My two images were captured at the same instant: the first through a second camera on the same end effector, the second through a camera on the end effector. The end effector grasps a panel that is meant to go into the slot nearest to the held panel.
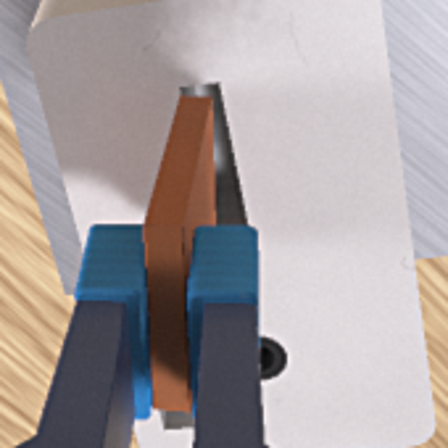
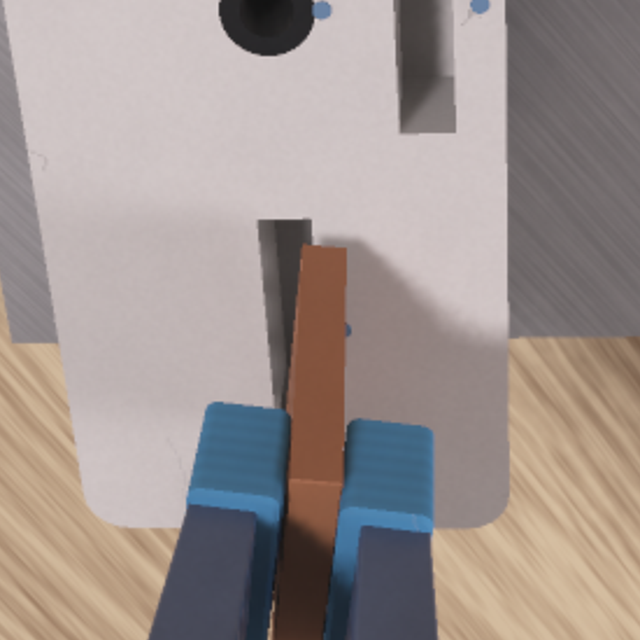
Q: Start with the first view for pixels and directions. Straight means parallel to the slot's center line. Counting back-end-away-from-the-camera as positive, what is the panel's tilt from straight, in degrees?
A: -4 degrees
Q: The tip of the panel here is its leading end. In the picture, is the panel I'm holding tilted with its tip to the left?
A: No
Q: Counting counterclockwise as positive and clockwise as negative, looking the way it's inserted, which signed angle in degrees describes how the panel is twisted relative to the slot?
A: -9°
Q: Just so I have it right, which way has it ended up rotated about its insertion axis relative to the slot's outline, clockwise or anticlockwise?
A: Clockwise
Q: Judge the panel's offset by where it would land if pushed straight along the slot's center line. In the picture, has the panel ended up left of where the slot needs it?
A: Yes
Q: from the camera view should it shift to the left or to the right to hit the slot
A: to the right
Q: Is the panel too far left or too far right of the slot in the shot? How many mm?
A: Left, 2.6 mm
